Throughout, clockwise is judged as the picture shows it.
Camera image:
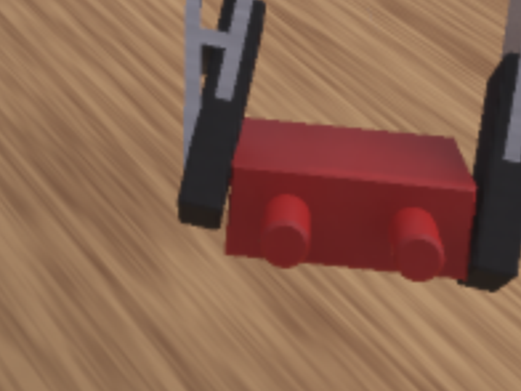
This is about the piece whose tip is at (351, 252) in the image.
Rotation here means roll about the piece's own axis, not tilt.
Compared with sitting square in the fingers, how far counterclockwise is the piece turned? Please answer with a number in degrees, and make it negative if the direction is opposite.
6.5
